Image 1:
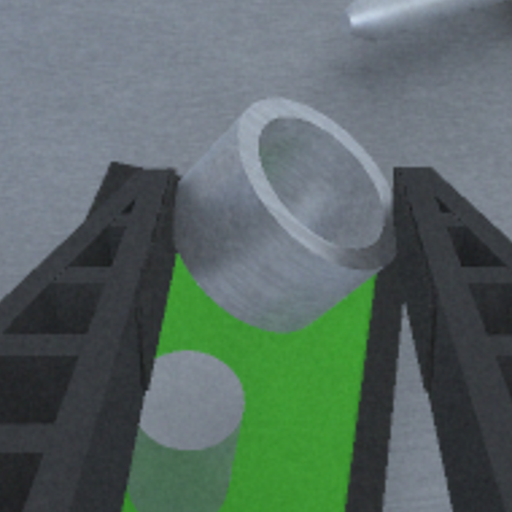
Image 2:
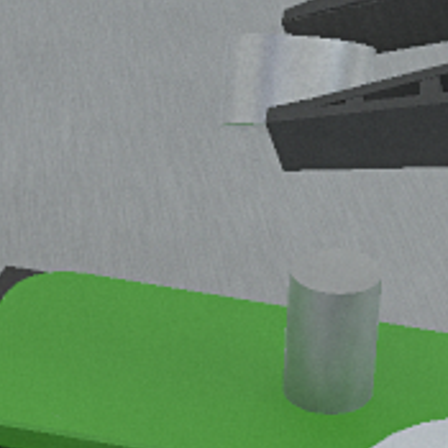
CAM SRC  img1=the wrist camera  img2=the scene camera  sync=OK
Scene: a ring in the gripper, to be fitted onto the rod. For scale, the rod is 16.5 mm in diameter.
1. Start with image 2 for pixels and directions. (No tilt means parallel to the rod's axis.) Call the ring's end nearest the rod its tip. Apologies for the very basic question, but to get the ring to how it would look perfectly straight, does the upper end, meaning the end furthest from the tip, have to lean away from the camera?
No
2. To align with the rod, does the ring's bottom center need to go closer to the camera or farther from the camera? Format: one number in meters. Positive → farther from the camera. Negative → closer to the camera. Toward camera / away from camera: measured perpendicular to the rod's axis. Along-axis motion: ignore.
-0.006
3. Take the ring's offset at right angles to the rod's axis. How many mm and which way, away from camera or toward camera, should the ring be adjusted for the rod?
6 mm toward the camera.
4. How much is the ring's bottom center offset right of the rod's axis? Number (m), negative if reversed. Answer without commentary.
-0.009
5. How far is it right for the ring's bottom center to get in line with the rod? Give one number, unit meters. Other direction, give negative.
0.009
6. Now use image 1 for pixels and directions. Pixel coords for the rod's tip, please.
(188, 398)
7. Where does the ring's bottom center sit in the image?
(249, 247)
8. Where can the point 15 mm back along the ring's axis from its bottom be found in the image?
(319, 183)
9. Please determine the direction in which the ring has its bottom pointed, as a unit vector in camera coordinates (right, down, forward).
[-0.58, 0.57, 0.58]
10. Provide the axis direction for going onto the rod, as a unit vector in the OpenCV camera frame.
[-0.11, 0.71, 0.70]
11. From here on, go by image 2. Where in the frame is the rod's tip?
(336, 270)
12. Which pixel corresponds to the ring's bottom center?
(293, 132)
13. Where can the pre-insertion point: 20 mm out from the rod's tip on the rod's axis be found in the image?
(343, 170)
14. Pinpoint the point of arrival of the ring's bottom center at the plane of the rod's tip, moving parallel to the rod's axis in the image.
(286, 250)
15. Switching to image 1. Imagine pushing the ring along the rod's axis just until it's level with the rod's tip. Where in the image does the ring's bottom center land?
(232, 348)
